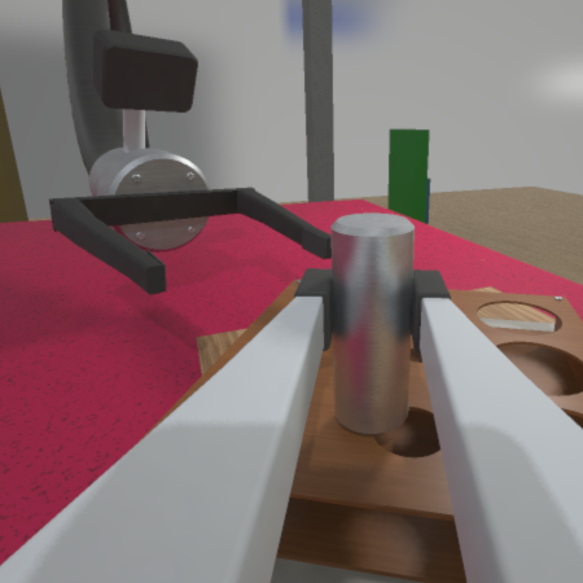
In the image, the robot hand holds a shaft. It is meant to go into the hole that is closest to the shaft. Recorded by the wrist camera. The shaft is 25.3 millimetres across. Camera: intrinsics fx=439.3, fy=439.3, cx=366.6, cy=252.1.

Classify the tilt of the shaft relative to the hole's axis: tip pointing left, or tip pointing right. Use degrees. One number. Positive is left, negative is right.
0

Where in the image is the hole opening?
(410, 429)

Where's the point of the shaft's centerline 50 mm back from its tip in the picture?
(372, 276)

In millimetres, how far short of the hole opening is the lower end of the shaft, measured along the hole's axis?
3 mm

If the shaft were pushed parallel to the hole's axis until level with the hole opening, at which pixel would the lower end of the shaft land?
(371, 419)

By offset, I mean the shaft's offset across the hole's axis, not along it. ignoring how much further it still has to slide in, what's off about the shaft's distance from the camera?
it's too far

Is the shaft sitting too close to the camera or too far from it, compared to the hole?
Too far

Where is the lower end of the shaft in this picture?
(371, 413)

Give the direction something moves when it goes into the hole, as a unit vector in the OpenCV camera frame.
[-0.01, 0.96, 0.28]

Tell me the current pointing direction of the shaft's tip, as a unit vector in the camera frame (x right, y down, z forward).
[0.00, 0.96, 0.28]

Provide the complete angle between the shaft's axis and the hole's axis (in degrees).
0°
